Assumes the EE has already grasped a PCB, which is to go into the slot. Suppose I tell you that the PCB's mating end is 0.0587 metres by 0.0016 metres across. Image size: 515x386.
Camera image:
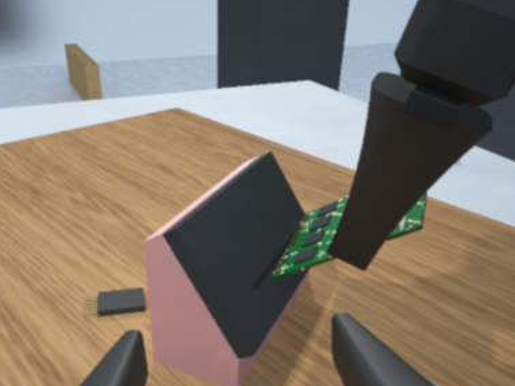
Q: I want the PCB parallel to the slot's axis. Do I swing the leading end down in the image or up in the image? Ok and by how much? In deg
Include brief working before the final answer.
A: Leading end at [291, 243]
20 mm back along its center line: [329, 228]
If it were straight, that would be at [329, 229]
The difference has a component of 1.0 px up in the image
At about 2.32 px/mm, that's 1.0 / 2.32 = 0.4 mm
Its back end leans asin(0.4 / 20) = 1° that way, so its leading end points down in the image
Answer: Up, 1°

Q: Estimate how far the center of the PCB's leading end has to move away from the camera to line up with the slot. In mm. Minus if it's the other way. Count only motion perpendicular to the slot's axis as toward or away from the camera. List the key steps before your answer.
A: Leading end at [291, 243], slot at [280, 254]
Gap along the axis ≈ 6.0 mm
Pushed straight in, it lands at [280, 247]
Its miss has a component of 1.9 px away from the camera
Scale that way ≈ 1.13 px/mm
Offset = 1.9 / 1.13 = 1.7 mm
Answer: -1.7

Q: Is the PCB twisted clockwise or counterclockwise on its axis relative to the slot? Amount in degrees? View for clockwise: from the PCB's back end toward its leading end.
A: Counterclockwise, 4°

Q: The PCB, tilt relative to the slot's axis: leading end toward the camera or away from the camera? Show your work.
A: Leading end at [291, 243]
20 mm back along its center line: [329, 228]
If it were straight, that would be at [329, 229]
The difference has a component of 0.8 px away from the camera
At about 1.0 px/mm, that's 0.8 / 1.0 = 0.8 mm
Its back end leans asin(0.8 / 20) = 2° that way, so its leading end points toward the camera
Answer: Toward
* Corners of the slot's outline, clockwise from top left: [300, 223], [303, 229], [256, 291], [252, 285]
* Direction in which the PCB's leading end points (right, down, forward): [-0.77, 0.32, 0.56]
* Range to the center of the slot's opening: 23.2 cm
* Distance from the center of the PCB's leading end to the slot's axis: 3.6 mm
